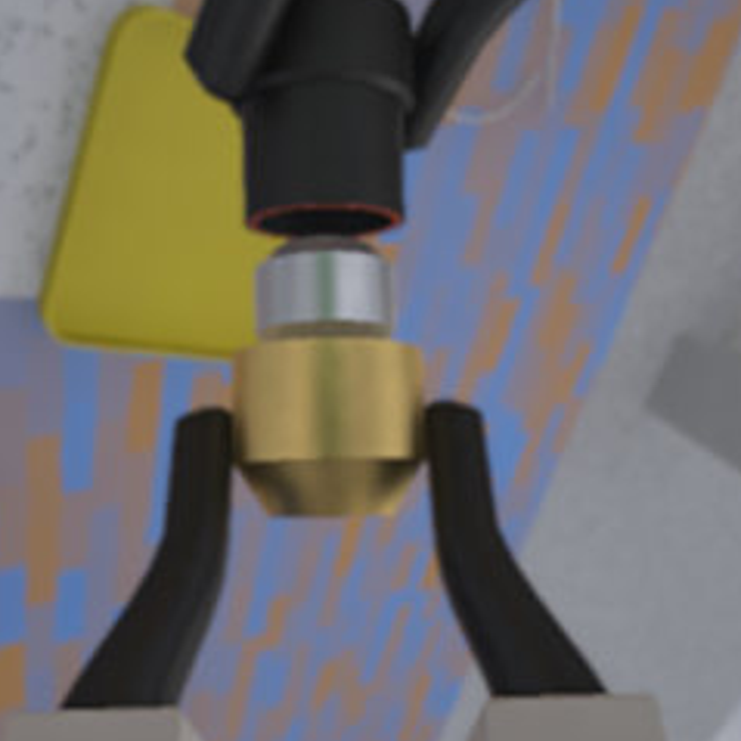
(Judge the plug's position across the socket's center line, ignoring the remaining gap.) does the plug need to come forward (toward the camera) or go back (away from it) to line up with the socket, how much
back, 3 mm
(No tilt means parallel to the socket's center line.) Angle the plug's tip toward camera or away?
toward
